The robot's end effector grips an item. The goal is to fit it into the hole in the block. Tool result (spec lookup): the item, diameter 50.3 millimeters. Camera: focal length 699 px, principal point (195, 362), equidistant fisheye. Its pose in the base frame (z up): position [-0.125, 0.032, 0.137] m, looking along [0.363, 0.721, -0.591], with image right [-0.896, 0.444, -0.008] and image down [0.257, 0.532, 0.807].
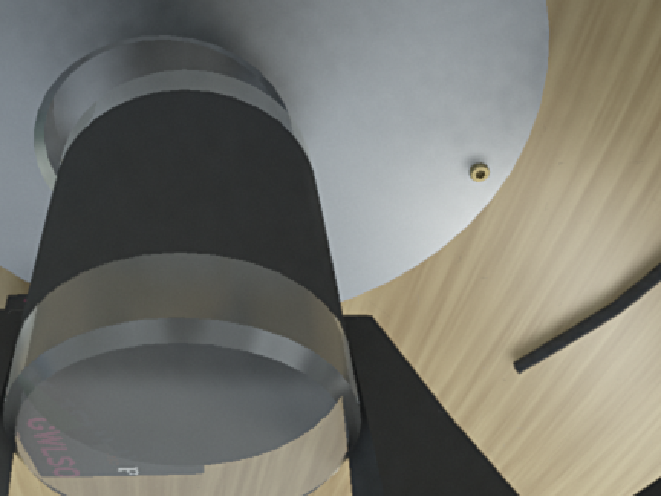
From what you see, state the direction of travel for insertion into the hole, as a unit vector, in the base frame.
[0.00, 0.00, -1.00]
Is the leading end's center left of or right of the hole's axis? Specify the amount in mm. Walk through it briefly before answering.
Leading end at (186, 176), hole at (162, 150)
Gap along the axis ≈ 9.0 mm
Pushed straight in, it lands at (187, 150)
Its miss has a component of 24.3 px right
Scale that way ≈ 4.73 px/mm
Offset = 24.3 / 4.73 = 5.1 mm
=> Right, 5.1 mm
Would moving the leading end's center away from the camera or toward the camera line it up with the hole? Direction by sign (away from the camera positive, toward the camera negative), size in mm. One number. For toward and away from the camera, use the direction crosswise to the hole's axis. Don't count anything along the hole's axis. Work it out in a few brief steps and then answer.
Leading end at (186, 176), hole at (162, 150)
Gap along the axis ≈ 9.0 mm
Pushed straight in, it lands at (187, 150)
Its miss has a component of 1.6 px toward the camera
Scale that way ≈ 3.75 px/mm
Offset = 1.6 / 3.75 = 0.4 mm
=> +0.4
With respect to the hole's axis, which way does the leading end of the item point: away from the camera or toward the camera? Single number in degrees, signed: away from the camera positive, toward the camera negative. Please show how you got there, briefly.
If it were straight, the item would be seen about 39° from end-on
It's seen about 35° from end-on
Its back end leans 39 - 35 = 4° toward the camera, so its leading end points away from the camera
=> +4
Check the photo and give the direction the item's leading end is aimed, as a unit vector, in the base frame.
[0.03, 0.05, -1.00]
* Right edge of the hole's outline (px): (282, 157)
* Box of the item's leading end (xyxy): [72, 75, 300, 259]
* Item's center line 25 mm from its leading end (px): (184, 258)
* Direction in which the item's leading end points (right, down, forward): [0.00, -0.77, 0.64]
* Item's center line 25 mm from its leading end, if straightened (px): (184, 264)
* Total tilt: 3°
